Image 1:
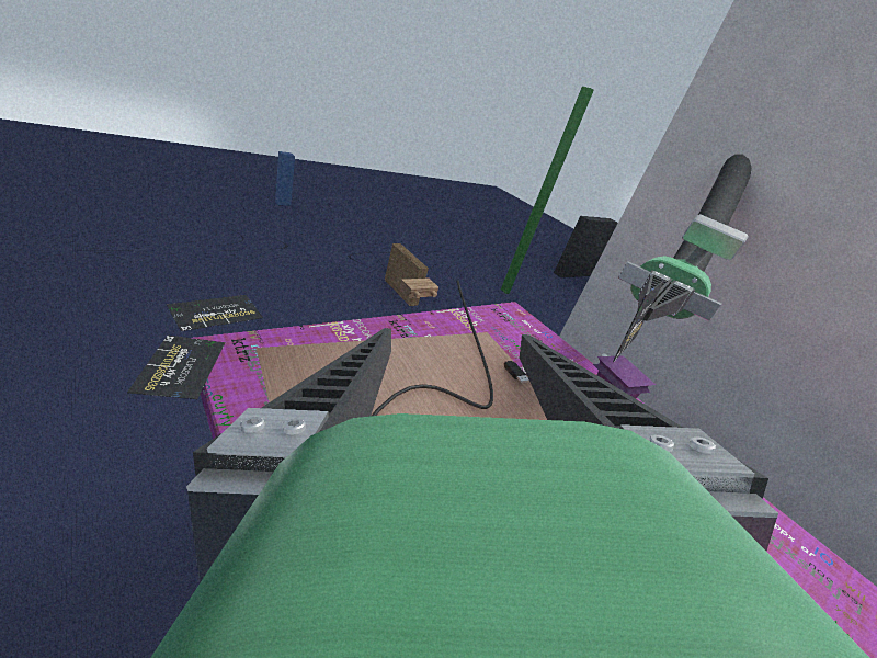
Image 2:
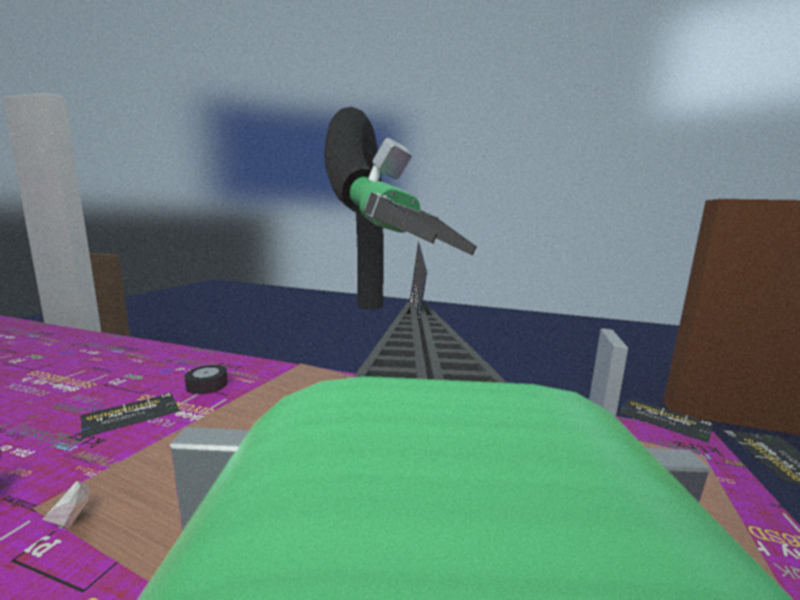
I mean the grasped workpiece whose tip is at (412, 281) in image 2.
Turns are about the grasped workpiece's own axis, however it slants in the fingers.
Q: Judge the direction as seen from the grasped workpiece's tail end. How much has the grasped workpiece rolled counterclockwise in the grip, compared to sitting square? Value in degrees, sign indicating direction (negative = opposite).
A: -5
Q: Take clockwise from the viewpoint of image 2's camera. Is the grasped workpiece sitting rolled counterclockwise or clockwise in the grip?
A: Clockwise
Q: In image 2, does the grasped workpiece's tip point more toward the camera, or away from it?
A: Away
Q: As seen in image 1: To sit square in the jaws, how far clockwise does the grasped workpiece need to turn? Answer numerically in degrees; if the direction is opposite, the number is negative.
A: 5
